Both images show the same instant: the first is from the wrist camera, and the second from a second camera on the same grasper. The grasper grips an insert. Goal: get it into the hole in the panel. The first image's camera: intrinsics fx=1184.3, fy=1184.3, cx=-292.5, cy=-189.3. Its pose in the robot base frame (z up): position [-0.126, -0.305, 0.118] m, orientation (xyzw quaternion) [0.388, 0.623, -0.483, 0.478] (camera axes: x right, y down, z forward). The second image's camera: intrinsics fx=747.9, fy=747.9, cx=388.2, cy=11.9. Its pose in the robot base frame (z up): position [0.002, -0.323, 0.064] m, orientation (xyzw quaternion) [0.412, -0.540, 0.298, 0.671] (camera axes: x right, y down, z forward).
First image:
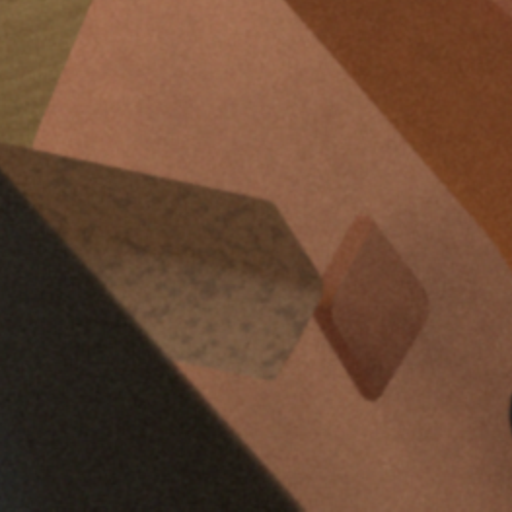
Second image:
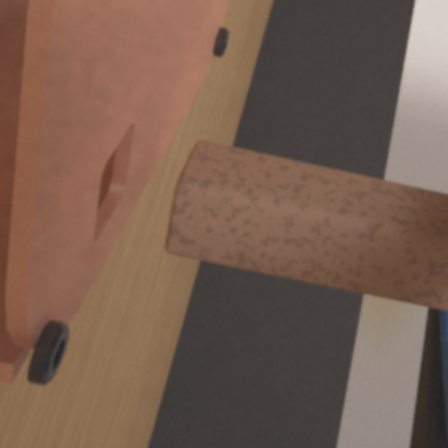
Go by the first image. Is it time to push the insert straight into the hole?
Yes. It's lined up and straight, so guide it straight in.

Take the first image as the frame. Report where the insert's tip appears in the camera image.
x=274, y=289

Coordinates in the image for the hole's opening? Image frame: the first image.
x=366, y=305

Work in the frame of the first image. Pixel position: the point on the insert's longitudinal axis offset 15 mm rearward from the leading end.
x=118, y=256

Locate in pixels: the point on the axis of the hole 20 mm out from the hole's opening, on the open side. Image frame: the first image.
x=160, y=260

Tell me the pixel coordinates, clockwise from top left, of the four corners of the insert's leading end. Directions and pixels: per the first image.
x=273, y=203, x=327, y=287, x=276, y=380, x=227, y=290

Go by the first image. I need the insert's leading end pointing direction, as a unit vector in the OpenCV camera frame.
[0.97, 0.23, 0.08]

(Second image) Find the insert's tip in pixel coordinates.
x=180, y=194

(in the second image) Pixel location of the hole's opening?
x=114, y=180

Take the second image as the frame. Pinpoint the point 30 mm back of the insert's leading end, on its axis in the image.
x=396, y=239

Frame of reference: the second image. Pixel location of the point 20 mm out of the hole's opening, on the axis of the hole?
x=261, y=212

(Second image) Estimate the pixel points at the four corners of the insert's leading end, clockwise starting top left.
x=196, y=140, x=185, y=202, x=163, y=251, x=175, y=184

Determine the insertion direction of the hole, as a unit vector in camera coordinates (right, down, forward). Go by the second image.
[-0.97, -0.23, -0.08]

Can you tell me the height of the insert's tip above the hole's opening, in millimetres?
8.9 mm

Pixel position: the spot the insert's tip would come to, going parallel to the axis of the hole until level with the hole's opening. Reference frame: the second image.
x=114, y=180

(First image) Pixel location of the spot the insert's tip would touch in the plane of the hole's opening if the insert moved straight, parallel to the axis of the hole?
x=366, y=308
